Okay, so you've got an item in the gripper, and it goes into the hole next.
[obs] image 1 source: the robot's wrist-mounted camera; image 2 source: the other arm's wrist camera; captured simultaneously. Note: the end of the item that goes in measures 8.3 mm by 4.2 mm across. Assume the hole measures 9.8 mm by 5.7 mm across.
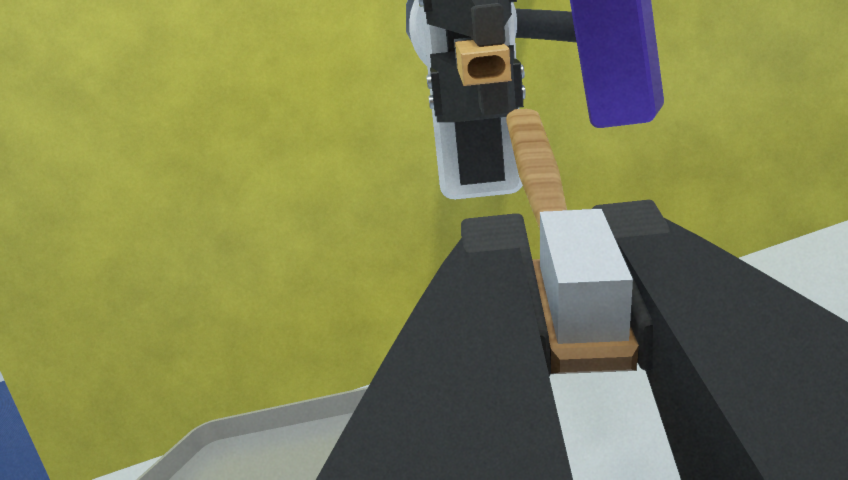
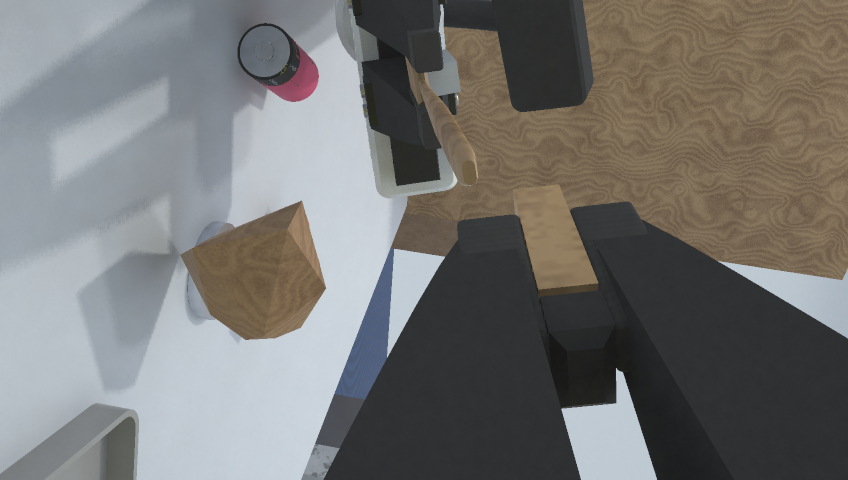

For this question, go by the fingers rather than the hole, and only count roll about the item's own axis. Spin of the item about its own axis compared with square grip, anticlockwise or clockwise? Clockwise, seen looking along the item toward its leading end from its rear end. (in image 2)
clockwise
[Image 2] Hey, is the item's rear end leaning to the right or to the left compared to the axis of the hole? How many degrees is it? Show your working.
Leading end at [469, 172]
50 mm back along its center line: [435, 110]
If it were straight, that would be at [460, 98]
The difference has a component of 26.2 px to the left
At about 4.03 px/mm, that's 26.2 / 4.03 = 6.5 mm
Its rear end leans asin(6.5 / 50) = 7° that way, so its leading end points to the right
Answer: left, 7°
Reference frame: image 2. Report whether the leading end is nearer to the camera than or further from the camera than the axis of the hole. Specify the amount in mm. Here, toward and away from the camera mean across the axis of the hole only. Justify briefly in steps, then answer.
Leading end at [469, 172], hole at [537, 217]
Gap along the axis ≈ 7.1 mm
Pushed straight in, it lands at [471, 187]
Its miss has a component of 43.5 px nearer to the camera
Scale that way ≈ 5.01 px/mm
Offset = 43.5 / 5.01 = 8.7 mm
Answer: nearer, 8.7 mm
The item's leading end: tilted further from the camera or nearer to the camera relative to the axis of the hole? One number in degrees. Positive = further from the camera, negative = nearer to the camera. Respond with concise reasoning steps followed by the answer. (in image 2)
Leading end at [469, 172]
50 mm back along its center line: [435, 110]
If it were straight, that would be at [460, 98]
The difference has a component of 5.1 px further from the camera
At about 3.92 px/mm, that's 5.1 / 3.92 = 1.3 mm
Its rear end leans asin(1.3 / 50) = 1° that way, so its leading end points nearer to the camera
Answer: -1
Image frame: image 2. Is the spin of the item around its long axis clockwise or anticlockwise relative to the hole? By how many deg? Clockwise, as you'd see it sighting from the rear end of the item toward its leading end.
clockwise, 2°
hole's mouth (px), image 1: [486, 67]
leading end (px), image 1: [521, 113]
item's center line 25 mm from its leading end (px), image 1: [531, 147]
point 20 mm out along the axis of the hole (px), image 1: [493, 77]
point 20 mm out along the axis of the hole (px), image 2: [525, 176]
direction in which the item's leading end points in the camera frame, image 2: [0.11, 0.39, -0.91]
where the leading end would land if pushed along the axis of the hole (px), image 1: [518, 109]
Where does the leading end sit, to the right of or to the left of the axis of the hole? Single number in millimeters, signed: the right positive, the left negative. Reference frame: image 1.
8.6
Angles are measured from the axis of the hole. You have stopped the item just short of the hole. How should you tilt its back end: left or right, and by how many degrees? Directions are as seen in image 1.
Right, 2°
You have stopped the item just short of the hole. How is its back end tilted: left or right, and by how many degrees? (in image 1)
Left, 2°
